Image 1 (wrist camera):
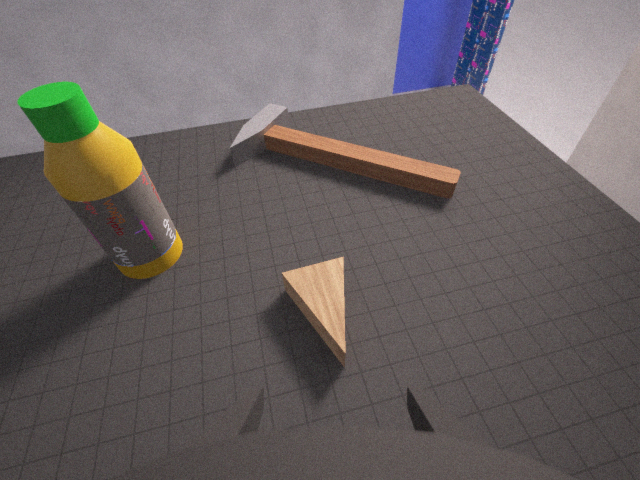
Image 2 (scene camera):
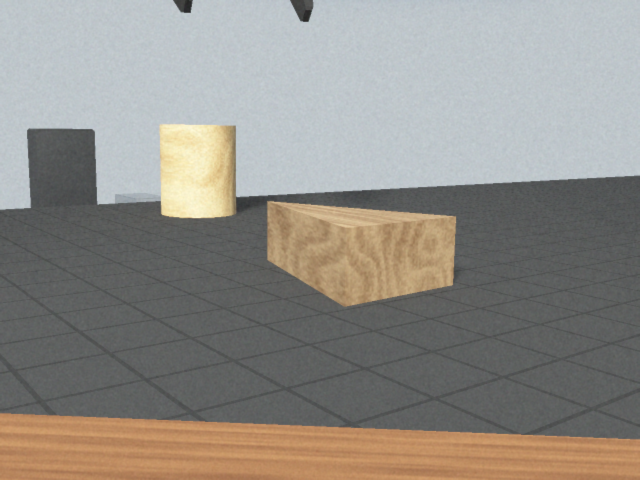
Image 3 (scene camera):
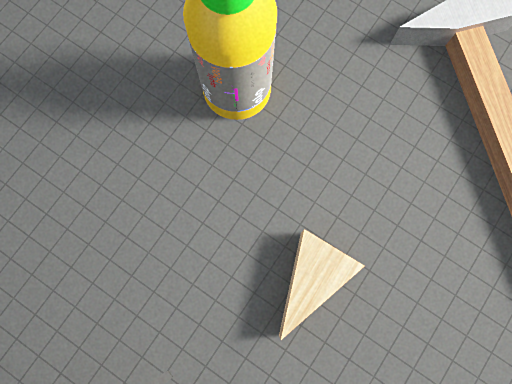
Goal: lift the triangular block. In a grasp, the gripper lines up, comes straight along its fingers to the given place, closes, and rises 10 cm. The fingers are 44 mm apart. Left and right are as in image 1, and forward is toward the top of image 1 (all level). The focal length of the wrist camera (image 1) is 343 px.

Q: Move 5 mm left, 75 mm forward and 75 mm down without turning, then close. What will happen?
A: It's held firmly, and lifts cleanly.
